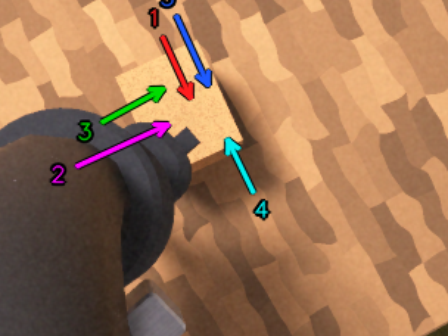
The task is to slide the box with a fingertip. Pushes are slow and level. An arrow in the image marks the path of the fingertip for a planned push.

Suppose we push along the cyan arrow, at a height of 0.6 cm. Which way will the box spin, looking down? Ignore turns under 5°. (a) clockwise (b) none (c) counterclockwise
c
